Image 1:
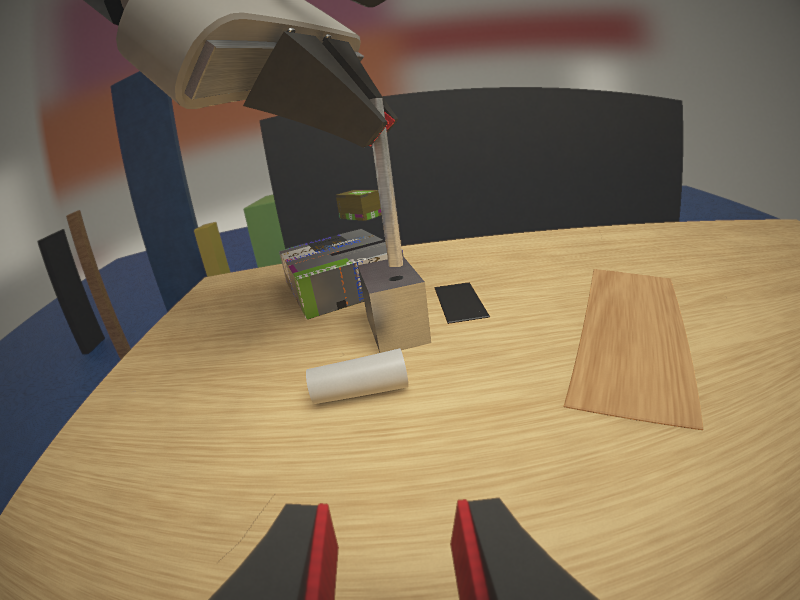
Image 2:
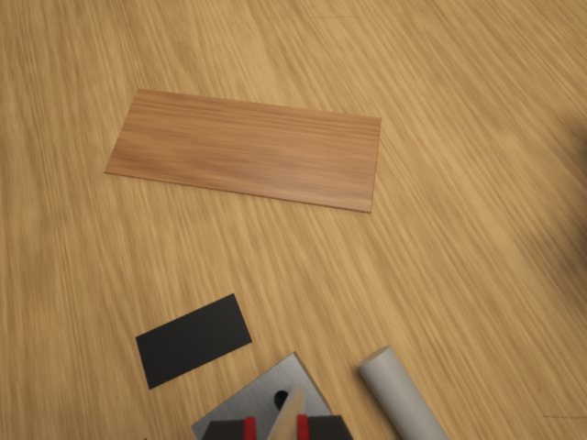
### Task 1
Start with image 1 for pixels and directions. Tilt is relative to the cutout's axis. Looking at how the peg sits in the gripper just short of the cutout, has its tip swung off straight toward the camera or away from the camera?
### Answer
Its tip has swung 1.6° toward the camera.

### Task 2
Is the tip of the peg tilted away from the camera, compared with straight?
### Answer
No

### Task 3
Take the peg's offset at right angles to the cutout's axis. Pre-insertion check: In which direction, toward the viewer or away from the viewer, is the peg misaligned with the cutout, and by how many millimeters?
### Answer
Toward the viewer, 6.7 mm

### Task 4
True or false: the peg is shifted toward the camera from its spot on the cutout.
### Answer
True

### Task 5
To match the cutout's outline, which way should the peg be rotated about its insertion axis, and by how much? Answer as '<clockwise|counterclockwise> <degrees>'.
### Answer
counterclockwise 32.0

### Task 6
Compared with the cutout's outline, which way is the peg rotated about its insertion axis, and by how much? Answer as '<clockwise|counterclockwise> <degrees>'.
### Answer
clockwise 32.0

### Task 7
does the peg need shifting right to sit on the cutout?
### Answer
no
